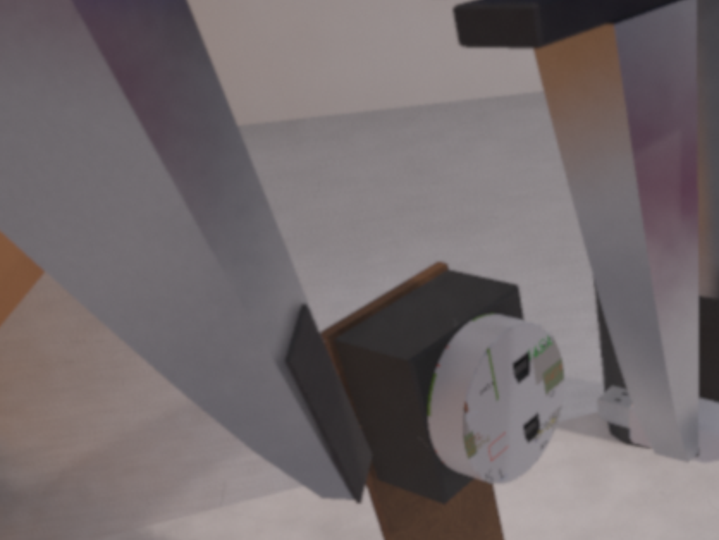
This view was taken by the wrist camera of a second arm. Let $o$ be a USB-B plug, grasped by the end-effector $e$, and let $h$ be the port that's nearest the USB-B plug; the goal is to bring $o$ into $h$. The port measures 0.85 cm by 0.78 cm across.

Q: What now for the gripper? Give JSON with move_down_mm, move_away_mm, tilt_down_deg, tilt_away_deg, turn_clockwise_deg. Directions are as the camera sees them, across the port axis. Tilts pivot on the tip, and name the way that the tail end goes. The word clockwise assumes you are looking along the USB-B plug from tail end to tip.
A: {"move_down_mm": -3.5, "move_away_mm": 4.9, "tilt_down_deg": 0, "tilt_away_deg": 0, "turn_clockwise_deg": -2}

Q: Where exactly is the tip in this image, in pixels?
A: (605, 403)

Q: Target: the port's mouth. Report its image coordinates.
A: (522, 368)

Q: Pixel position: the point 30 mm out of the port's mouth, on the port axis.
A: (606, 391)

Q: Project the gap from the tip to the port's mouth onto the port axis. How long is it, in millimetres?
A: 33.2 mm

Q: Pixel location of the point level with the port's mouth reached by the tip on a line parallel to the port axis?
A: (510, 377)

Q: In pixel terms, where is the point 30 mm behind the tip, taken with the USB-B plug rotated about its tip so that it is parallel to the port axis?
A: (700, 430)

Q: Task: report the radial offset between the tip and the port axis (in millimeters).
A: 6.0 mm
